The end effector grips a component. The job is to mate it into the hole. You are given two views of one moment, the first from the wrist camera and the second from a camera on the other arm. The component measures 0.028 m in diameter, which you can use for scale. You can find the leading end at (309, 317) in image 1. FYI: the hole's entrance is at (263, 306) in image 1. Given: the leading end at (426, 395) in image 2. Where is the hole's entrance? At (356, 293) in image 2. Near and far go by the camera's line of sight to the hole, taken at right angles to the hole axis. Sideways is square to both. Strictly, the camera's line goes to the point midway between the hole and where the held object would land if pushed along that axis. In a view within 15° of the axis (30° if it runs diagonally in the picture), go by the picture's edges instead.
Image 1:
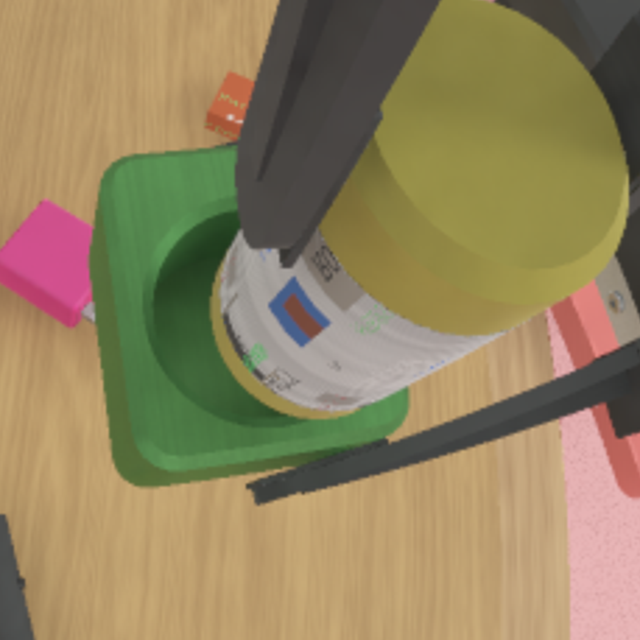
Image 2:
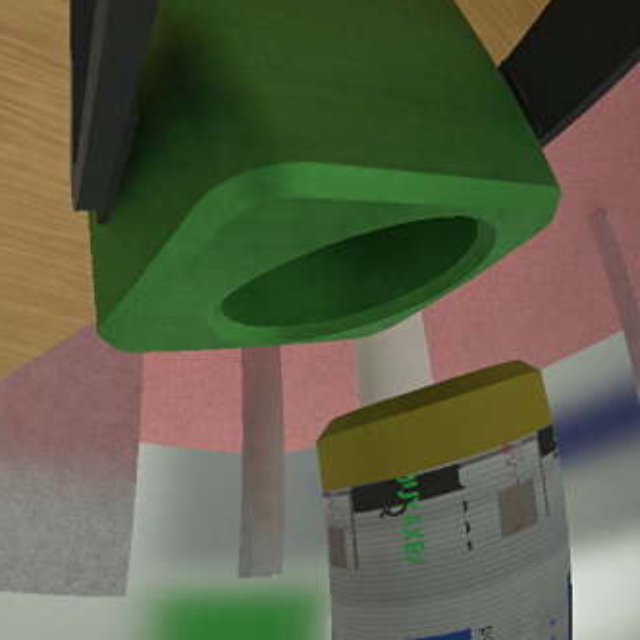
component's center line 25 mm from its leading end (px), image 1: (379, 250)
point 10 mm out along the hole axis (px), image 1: (281, 285)
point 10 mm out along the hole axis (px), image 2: (375, 374)
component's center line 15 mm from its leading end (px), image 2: (445, 520)
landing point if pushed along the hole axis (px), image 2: (399, 285)
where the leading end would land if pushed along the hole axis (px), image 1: (280, 343)
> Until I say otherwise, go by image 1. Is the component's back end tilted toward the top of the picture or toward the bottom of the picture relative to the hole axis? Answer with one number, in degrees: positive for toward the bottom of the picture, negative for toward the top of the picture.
0
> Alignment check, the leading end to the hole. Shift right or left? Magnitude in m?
0.002 m left
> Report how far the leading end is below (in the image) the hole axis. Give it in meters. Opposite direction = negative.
+0.006
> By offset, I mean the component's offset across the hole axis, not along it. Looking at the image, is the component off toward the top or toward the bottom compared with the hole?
It's off toward the bottom of the image.
